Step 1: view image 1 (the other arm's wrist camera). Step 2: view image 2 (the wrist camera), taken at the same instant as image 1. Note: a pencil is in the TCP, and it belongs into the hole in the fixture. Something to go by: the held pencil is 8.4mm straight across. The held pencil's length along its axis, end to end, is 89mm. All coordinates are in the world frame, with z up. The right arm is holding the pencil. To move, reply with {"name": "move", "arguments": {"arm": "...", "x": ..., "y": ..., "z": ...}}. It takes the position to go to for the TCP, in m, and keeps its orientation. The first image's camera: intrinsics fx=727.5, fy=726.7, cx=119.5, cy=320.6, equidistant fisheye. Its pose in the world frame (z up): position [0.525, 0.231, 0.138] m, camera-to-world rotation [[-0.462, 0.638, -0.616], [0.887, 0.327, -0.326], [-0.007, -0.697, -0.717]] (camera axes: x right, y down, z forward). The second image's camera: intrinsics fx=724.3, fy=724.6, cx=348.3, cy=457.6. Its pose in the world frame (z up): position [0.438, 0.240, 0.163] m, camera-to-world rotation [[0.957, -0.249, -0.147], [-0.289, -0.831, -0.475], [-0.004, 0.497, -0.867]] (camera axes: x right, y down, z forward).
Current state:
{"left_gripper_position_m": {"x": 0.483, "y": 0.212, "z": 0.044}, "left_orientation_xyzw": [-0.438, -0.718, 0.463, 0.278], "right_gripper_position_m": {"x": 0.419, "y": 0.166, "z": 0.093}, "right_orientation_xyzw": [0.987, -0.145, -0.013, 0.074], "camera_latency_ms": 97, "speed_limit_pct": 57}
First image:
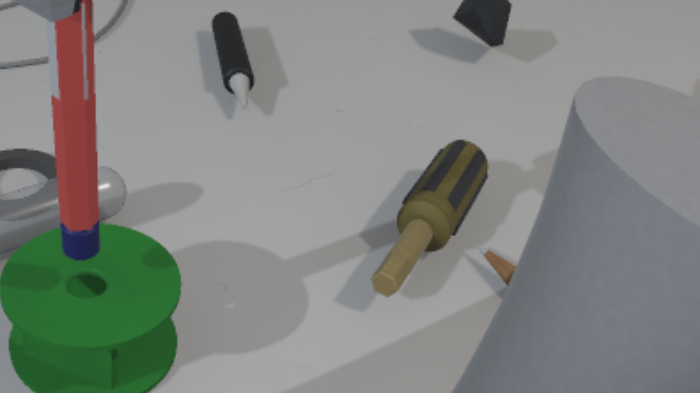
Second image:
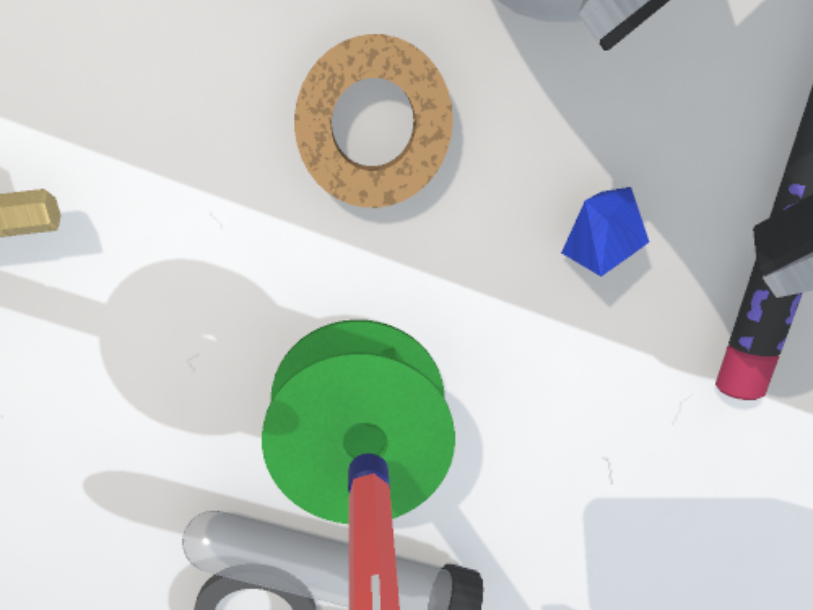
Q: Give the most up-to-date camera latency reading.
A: 97 ms

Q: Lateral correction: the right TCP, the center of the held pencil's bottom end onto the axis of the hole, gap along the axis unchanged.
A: {"name": "move", "arguments": {"arm": "right", "x": 0.418, "y": 0.167, "z": 0.093}}
